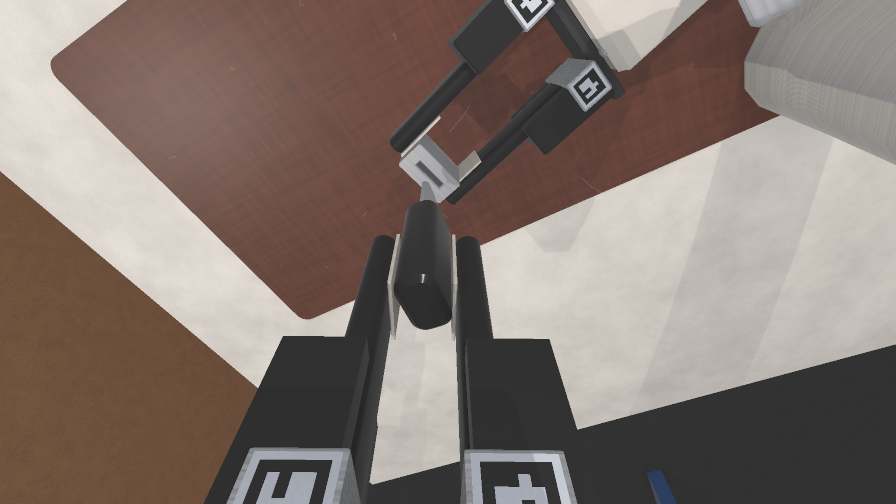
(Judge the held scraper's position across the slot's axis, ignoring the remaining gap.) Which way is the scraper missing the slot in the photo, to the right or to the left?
It's missing it to the right.

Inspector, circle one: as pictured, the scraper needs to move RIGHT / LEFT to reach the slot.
Left

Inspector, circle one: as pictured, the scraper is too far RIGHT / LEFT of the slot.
Right

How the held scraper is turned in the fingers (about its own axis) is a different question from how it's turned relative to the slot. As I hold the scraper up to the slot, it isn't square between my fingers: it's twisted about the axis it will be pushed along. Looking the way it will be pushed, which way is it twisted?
Counterclockwise

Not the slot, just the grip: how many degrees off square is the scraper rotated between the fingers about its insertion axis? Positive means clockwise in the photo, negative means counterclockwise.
-23°

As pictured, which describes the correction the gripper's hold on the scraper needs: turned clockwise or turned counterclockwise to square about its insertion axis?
It needs to be turned clockwise.

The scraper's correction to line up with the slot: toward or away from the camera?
Toward

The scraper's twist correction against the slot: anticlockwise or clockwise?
The twist correction is anticlockwise.

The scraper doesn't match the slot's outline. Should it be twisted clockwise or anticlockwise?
anticlockwise
